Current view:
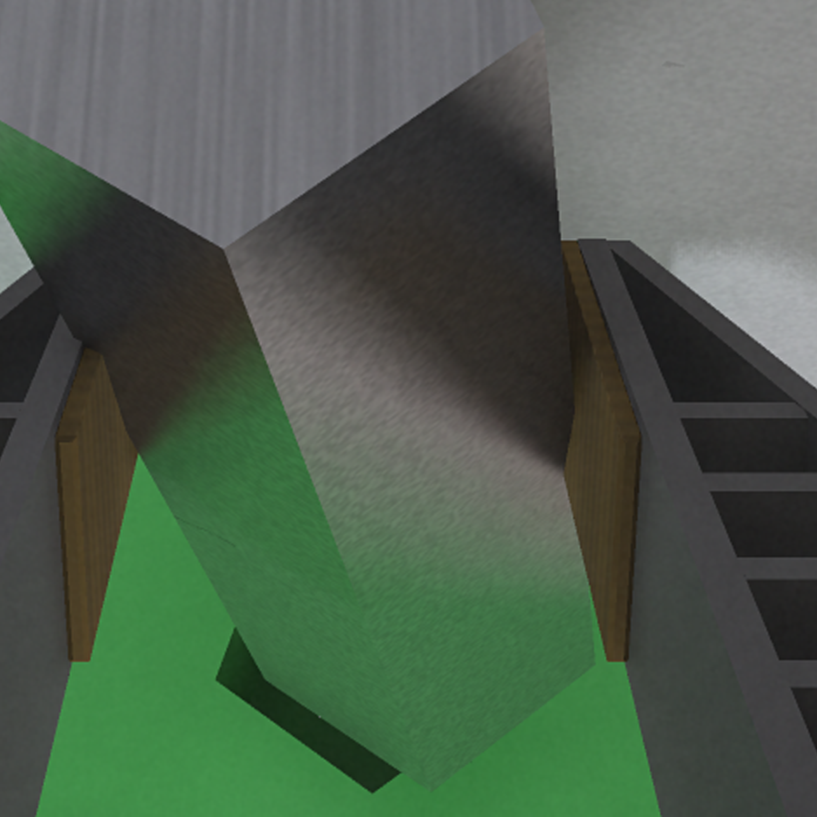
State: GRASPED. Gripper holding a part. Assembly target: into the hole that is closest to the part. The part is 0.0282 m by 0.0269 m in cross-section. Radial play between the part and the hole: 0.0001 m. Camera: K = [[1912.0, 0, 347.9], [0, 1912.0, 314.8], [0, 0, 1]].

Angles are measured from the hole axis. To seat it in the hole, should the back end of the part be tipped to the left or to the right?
right
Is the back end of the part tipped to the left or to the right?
left
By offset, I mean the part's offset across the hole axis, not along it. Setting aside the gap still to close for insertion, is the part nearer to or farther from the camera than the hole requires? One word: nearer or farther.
nearer
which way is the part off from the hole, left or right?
right
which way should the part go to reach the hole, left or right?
left
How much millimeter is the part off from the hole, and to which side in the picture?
4.9 mm to the right
